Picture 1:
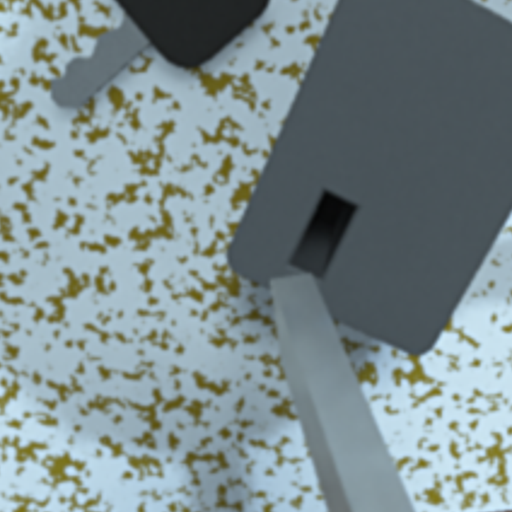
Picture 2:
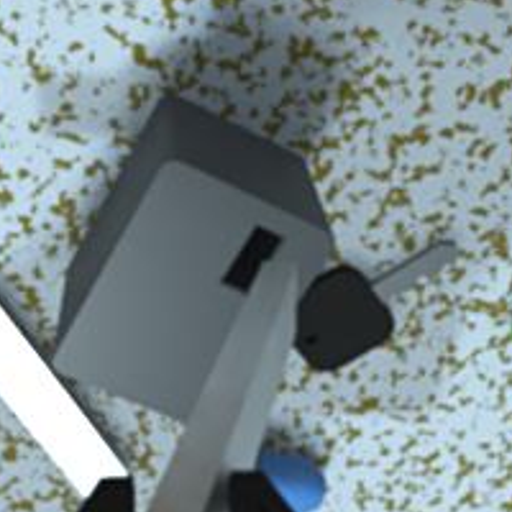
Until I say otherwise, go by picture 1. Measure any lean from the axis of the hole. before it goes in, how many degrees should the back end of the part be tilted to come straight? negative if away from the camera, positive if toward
+2.5°

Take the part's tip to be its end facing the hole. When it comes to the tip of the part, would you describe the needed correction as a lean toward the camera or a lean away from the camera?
Away

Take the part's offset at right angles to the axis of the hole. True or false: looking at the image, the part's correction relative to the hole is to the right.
True

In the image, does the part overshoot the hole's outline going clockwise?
No.

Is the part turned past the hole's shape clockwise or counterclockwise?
counterclockwise

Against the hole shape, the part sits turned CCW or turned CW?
CCW

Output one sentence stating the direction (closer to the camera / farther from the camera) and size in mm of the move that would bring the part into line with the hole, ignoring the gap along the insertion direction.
Move it 6 mm closer to the camera.

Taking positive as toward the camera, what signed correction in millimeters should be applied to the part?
+6 mm

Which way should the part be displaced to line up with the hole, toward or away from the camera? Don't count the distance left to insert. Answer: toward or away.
toward

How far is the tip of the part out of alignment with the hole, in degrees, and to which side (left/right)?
17.7 degrees, left

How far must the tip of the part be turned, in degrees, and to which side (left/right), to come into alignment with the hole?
17.7 degrees, right

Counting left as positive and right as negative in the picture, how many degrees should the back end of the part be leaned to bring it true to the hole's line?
17.7°
